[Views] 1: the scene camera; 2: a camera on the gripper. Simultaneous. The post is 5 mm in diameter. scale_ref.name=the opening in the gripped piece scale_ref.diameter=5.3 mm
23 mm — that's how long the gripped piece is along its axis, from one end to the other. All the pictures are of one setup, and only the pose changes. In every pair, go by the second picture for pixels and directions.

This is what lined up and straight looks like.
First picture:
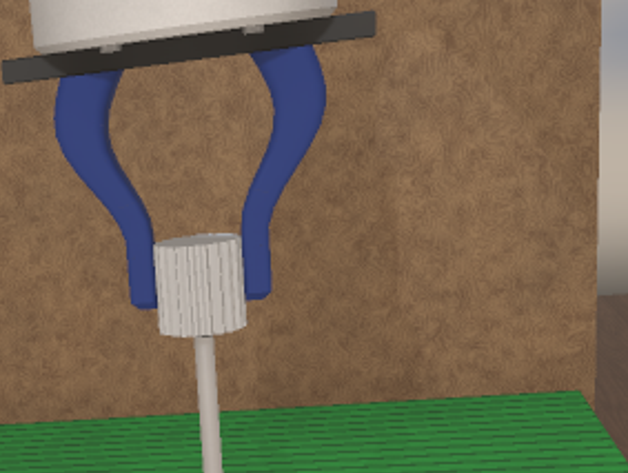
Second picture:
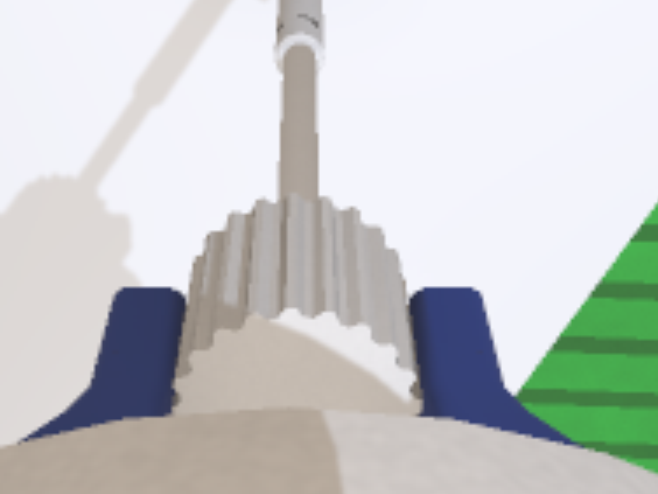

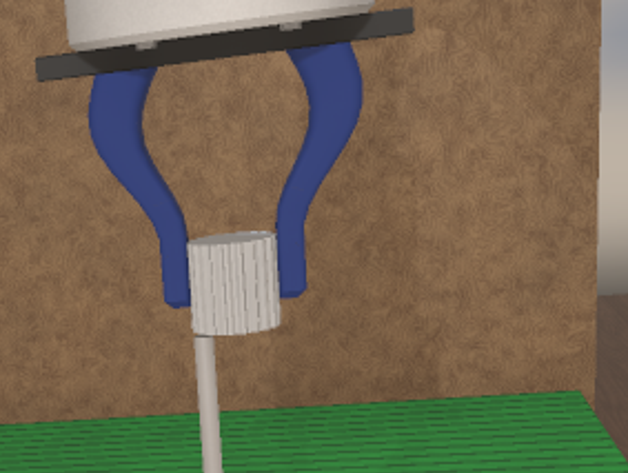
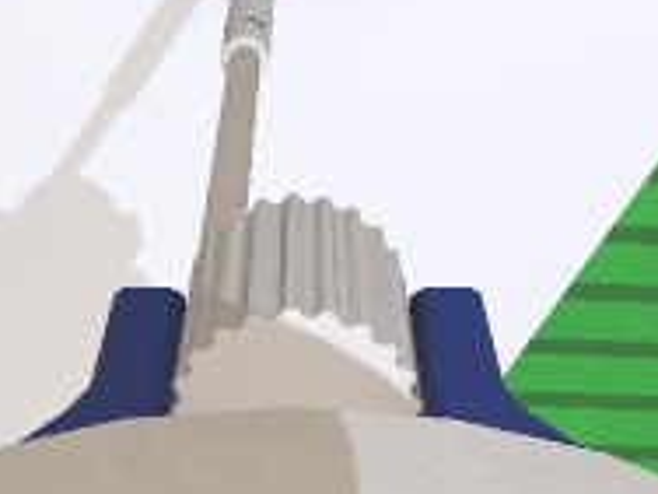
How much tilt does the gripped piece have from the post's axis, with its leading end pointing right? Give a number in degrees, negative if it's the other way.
0
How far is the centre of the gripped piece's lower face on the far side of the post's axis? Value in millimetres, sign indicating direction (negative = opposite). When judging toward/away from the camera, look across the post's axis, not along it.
-1.0
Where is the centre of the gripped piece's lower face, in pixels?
[297, 291]
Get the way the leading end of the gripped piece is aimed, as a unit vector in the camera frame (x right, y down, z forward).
[0.00, -0.49, 0.87]

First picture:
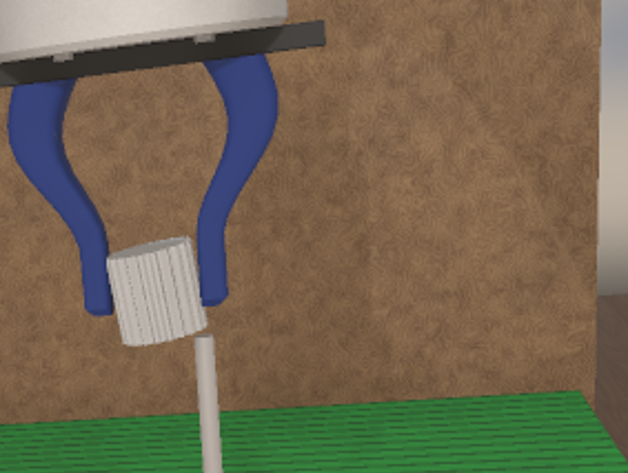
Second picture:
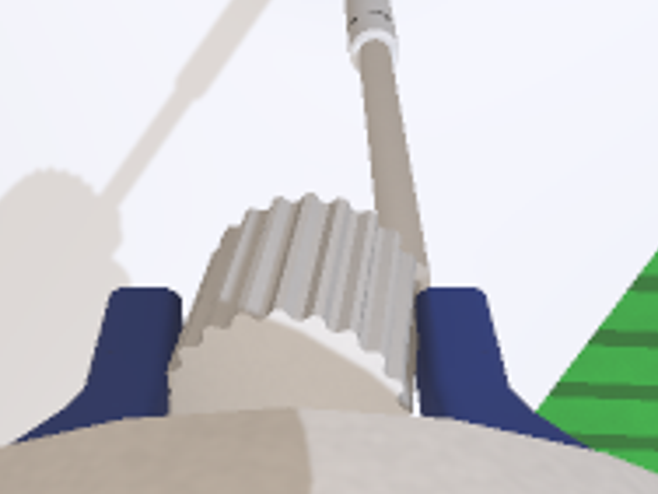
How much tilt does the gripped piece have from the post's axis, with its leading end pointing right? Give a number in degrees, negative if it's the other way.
+7
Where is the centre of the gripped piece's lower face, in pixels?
[314, 290]
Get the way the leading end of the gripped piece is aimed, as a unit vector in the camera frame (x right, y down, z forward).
[0.12, -0.50, 0.86]

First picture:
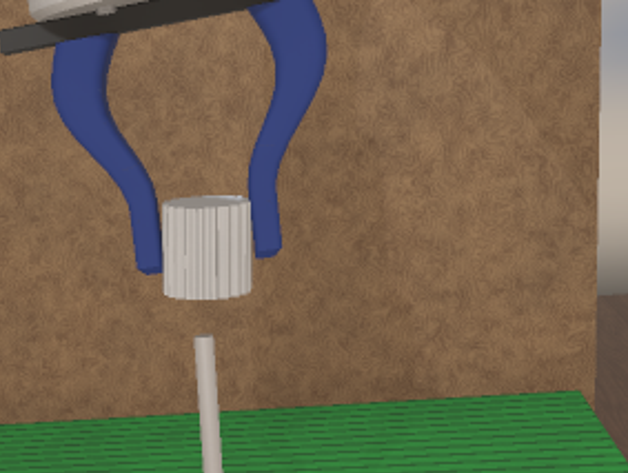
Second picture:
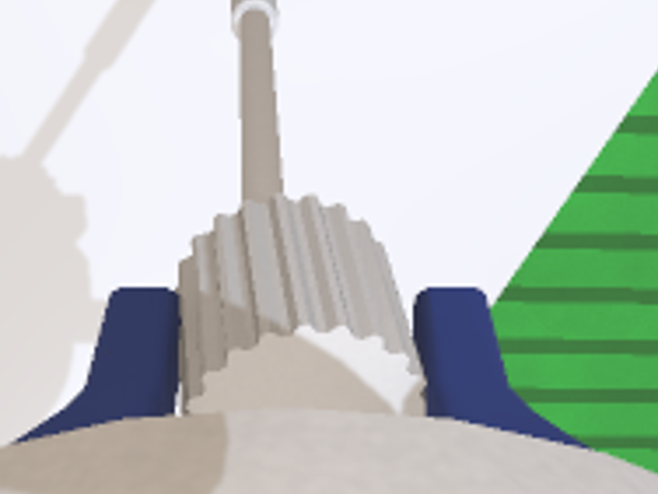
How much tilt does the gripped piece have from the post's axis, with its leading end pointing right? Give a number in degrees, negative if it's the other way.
-4
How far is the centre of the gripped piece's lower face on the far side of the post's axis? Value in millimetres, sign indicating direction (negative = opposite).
-0.5
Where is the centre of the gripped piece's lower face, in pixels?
[283, 287]
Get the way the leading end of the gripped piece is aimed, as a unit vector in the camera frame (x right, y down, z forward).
[-0.11, -0.55, 0.83]
